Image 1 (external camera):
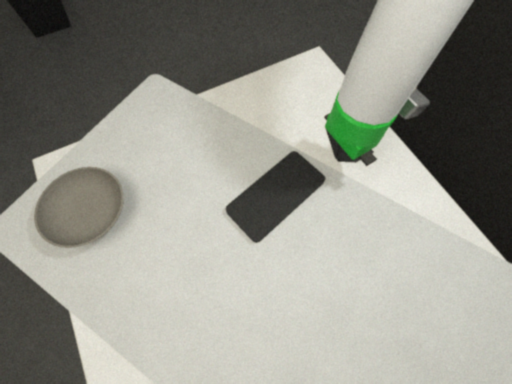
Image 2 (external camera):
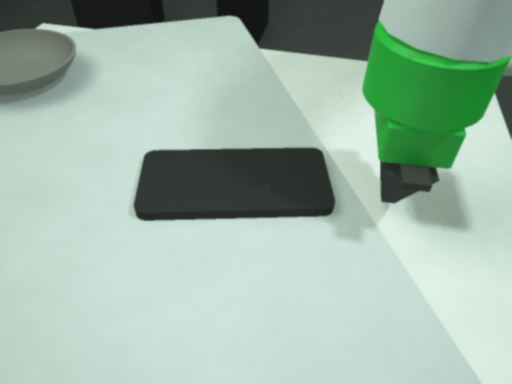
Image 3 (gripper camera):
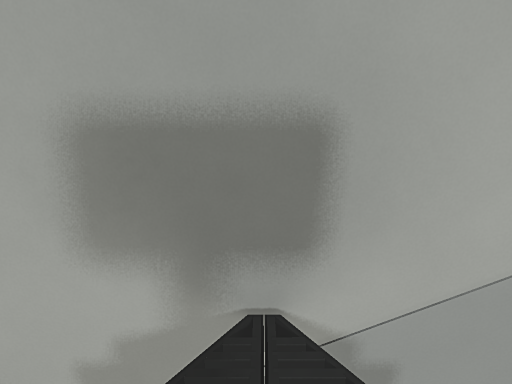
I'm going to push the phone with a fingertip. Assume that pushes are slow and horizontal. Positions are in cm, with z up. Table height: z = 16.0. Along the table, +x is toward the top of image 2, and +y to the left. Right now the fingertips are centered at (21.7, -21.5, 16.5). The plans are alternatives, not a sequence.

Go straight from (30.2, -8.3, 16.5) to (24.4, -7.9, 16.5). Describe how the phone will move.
It slides, and turns counterclockwise by about 20° (seen from above).

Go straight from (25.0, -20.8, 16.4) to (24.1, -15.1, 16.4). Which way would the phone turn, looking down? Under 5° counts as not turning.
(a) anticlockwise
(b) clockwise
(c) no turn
c

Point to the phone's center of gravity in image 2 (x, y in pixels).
(235, 181)

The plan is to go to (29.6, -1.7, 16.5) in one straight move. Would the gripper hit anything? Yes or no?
Yes

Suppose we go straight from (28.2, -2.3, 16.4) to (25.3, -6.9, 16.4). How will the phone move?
It slides, and turns counterclockwise by about 15° (seen from above).

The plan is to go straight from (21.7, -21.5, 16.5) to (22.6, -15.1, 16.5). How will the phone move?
It slides along with almost no turn.
